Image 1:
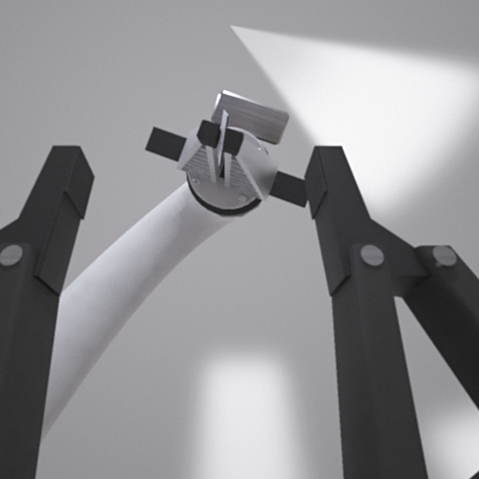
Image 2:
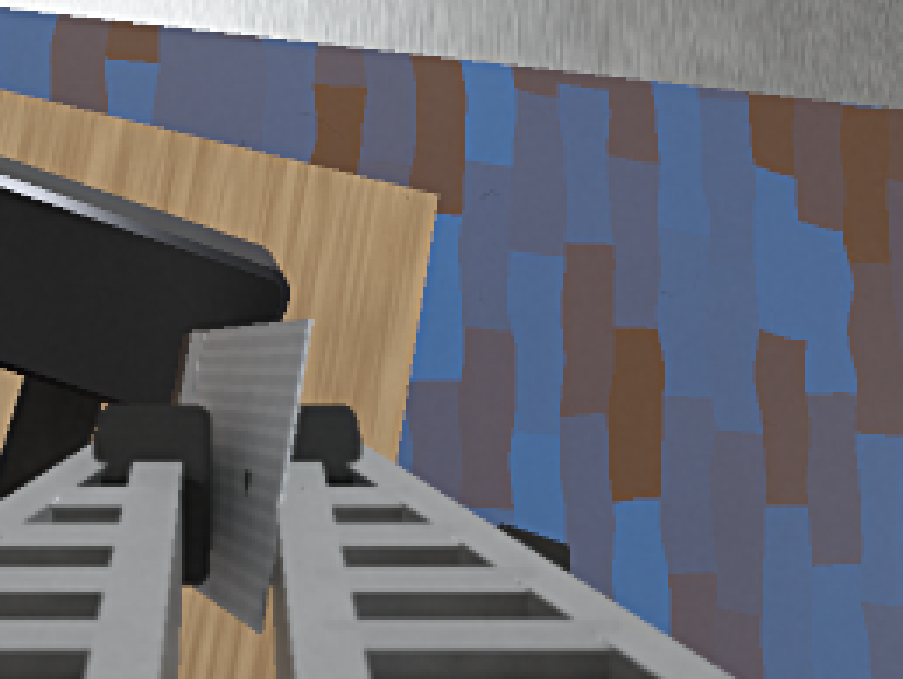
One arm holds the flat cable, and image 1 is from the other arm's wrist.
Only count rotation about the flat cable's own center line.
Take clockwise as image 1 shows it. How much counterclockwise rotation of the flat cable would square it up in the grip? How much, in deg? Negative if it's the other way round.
-10
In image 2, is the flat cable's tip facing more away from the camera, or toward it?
Away
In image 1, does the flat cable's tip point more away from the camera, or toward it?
Toward
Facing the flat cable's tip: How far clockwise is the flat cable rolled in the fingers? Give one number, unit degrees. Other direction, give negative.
-10
